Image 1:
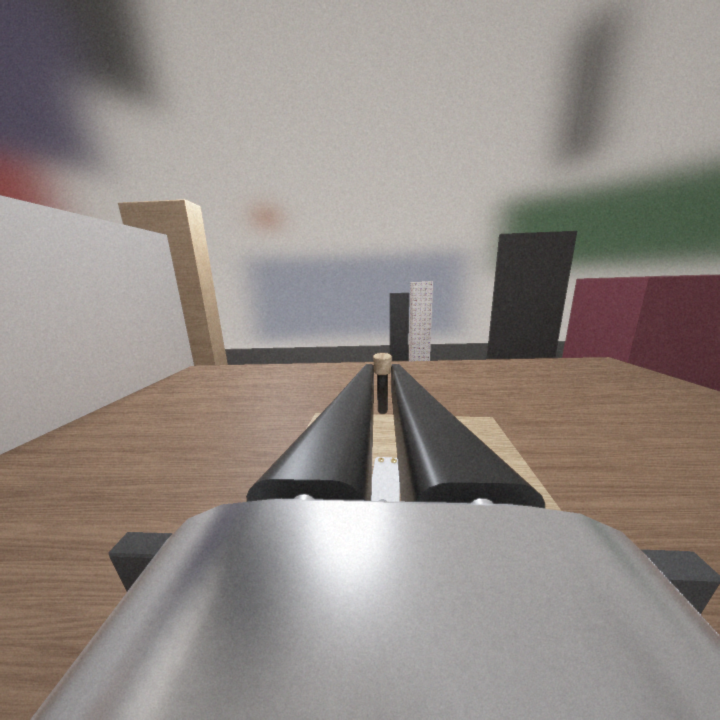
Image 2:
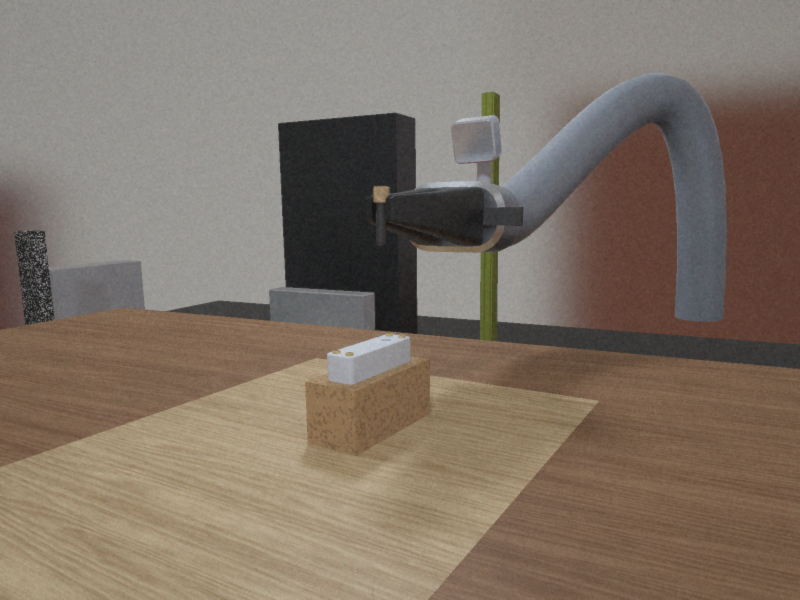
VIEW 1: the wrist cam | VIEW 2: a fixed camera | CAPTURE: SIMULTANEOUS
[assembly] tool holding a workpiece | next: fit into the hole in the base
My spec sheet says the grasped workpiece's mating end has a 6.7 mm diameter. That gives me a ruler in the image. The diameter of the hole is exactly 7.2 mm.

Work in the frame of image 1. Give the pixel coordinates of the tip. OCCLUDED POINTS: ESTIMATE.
(382, 413)
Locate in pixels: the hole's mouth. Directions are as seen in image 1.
(382, 502)
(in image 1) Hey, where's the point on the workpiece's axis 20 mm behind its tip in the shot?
(382, 385)
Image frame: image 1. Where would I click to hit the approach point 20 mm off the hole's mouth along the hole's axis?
(382, 478)
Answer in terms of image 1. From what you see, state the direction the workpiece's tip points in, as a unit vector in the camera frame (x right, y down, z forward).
[0.04, 0.94, 0.34]
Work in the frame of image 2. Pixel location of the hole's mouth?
(386, 340)
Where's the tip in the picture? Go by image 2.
(380, 245)
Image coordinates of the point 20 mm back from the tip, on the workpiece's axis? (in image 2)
(381, 216)
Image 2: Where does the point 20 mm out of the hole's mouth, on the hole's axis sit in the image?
(385, 312)
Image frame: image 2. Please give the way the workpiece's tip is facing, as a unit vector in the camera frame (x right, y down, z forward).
[-0.02, 0.99, 0.11]
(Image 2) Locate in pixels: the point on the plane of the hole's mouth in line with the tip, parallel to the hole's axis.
(382, 341)
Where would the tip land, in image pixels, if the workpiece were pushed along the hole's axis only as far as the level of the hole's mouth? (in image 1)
(383, 498)
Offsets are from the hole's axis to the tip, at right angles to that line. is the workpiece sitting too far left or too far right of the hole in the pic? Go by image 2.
too far left
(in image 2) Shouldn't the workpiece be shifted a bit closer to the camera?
No
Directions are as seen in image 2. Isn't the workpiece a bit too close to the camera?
Yes
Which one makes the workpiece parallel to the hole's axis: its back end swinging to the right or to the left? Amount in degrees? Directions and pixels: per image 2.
2 degrees left
